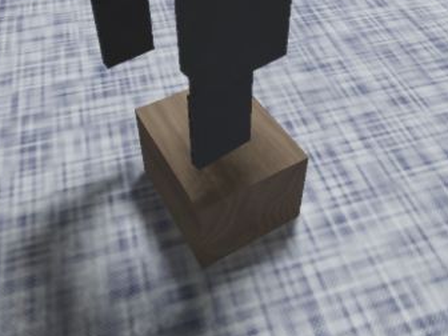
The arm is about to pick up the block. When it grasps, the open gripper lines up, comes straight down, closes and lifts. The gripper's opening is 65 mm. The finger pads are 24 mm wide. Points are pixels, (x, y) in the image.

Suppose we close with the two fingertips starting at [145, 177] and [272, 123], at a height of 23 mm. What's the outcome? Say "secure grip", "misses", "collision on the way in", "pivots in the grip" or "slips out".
secure grip
